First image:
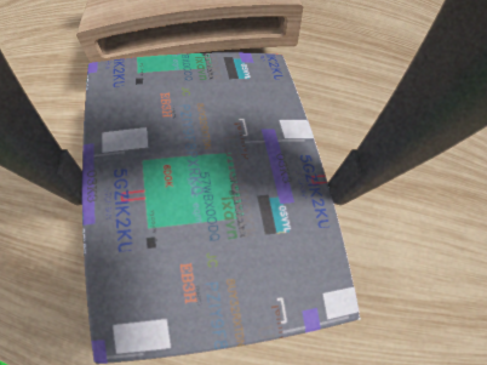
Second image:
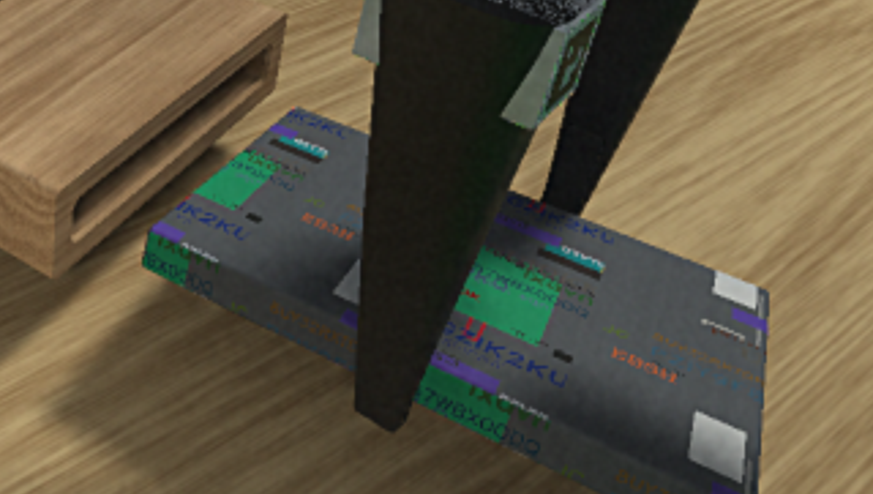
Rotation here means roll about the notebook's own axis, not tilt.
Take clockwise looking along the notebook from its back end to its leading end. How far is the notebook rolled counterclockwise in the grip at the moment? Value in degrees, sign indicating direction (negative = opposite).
-6

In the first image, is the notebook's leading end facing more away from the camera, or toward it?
Away

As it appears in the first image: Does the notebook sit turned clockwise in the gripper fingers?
Yes

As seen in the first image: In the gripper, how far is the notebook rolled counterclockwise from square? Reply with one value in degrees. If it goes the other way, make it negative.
-6
